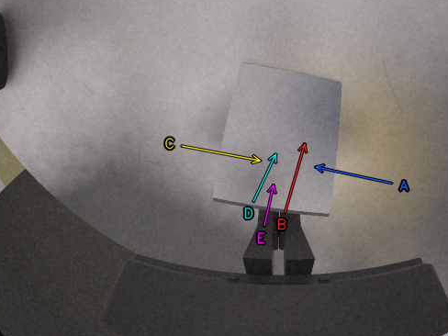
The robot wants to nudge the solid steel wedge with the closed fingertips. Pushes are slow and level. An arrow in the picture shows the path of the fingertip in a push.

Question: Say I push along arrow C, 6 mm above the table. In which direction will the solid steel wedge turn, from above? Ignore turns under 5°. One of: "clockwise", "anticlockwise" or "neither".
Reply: anticlockwise
